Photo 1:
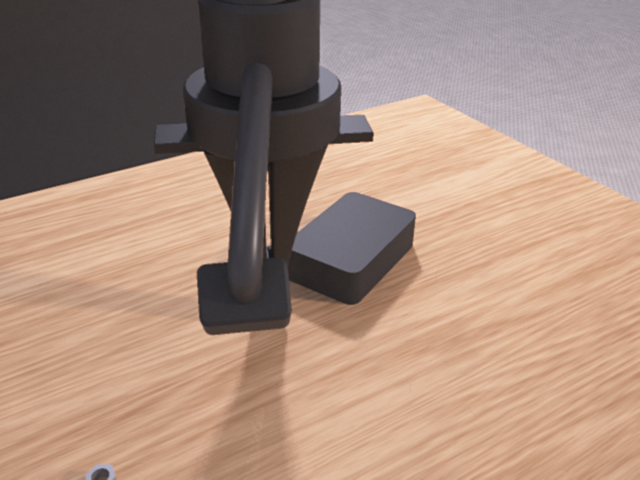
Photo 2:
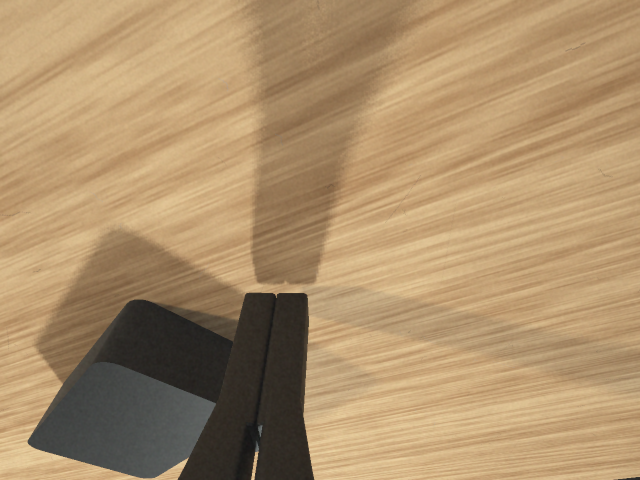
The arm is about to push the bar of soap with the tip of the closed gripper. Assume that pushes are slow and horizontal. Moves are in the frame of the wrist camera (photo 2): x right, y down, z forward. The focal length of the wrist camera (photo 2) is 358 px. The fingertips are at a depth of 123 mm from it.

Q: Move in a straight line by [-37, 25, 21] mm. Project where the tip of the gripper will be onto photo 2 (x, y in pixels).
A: [192, 361]

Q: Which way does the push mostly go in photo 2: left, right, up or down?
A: left

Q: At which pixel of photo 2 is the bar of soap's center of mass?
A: [143, 400]

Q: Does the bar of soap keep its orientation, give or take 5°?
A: Yes.

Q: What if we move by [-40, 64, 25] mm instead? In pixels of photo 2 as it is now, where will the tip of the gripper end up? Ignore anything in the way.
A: [189, 451]

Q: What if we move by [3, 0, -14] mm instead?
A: [281, 316]

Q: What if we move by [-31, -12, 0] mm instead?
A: [188, 271]

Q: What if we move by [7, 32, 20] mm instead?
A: [300, 378]
